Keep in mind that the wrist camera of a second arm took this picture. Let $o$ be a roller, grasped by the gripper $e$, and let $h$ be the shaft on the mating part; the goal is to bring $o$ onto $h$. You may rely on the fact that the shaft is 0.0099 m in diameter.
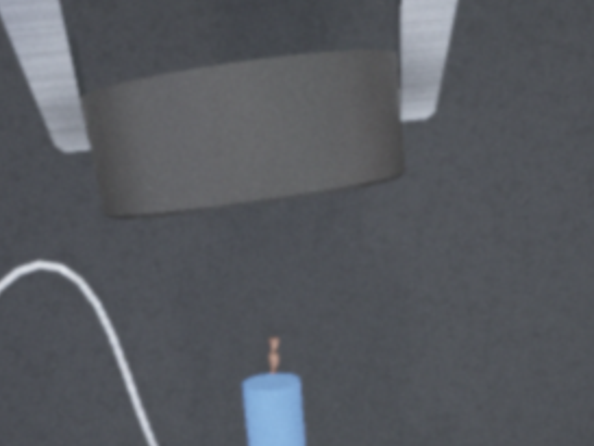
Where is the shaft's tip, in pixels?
x=271, y=381
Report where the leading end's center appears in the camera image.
x=254, y=195
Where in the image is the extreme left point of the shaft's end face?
x=242, y=384
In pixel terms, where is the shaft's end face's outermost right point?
x=299, y=379
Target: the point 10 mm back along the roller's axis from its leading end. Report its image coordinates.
x=245, y=131
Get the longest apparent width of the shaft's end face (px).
56 px
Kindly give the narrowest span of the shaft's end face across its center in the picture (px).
16 px
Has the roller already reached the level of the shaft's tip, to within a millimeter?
no
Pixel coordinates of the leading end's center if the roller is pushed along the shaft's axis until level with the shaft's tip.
x=271, y=373
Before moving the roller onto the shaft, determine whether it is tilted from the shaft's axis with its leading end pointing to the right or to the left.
right
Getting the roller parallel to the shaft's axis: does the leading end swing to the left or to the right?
left
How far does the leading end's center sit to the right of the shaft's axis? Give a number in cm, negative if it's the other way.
0.02
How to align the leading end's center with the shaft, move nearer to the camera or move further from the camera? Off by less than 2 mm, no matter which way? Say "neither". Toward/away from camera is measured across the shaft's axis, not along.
nearer
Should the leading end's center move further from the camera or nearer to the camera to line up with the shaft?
nearer
